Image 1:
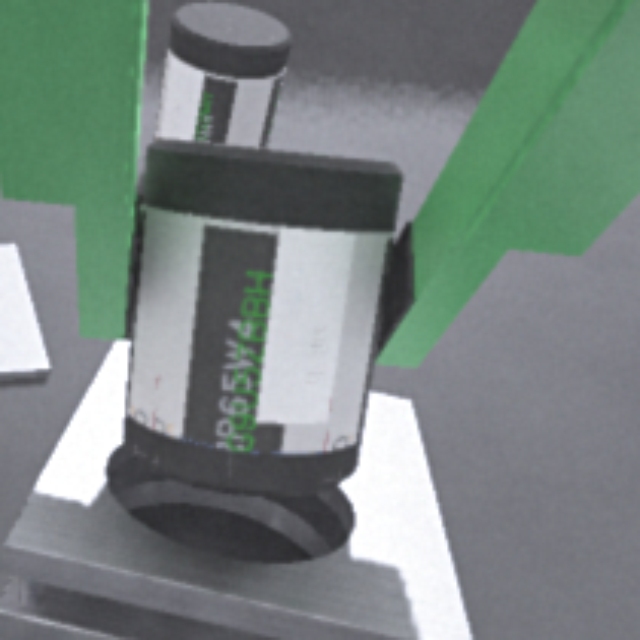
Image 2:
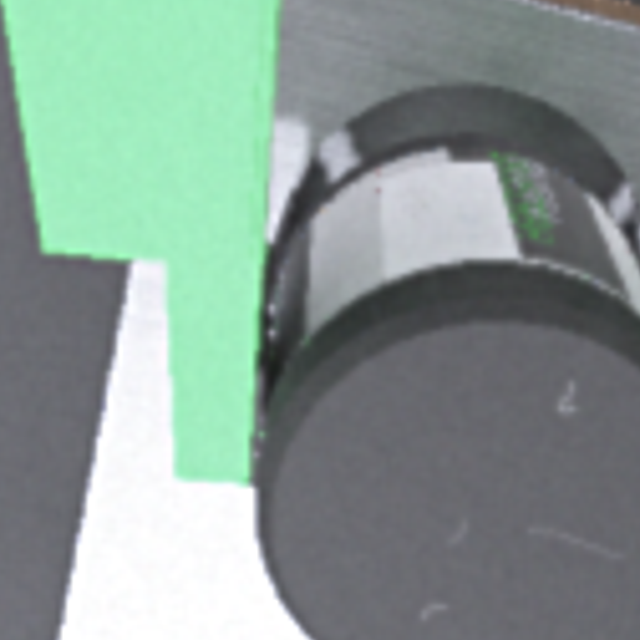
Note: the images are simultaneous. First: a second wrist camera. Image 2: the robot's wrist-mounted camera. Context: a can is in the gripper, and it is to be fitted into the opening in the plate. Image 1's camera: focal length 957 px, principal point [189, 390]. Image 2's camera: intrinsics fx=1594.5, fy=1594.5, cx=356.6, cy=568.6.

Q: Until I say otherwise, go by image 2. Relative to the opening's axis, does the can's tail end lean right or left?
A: Right
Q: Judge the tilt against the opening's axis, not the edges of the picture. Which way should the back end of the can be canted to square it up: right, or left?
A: It should be canted left.
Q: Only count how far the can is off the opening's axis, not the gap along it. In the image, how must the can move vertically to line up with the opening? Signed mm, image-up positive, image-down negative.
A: +2.5 mm
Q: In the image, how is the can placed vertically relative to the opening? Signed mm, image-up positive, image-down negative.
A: -2.5 mm
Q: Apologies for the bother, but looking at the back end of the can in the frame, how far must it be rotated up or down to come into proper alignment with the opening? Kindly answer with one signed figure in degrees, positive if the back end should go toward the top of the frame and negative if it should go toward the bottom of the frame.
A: +9°
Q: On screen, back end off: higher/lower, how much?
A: Lower, 9°
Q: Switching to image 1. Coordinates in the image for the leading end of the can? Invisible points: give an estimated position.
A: [238, 456]
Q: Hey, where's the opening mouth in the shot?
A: [231, 487]
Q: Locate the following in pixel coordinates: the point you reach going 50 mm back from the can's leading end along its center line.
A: [267, 218]
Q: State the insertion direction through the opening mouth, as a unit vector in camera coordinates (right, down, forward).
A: [-0.20, 0.90, 0.39]
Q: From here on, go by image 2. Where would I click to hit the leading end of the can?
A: [453, 307]
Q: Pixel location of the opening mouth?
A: [459, 281]
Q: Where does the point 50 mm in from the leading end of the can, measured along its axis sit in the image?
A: [479, 469]
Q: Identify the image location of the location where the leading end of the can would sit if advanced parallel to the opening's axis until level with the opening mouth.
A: [454, 298]
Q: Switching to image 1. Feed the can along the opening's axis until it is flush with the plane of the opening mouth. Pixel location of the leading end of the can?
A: [232, 482]
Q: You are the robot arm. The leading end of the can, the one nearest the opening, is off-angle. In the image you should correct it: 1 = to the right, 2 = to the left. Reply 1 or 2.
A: 2
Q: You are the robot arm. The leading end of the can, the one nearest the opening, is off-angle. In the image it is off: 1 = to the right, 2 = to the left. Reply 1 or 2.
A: 1
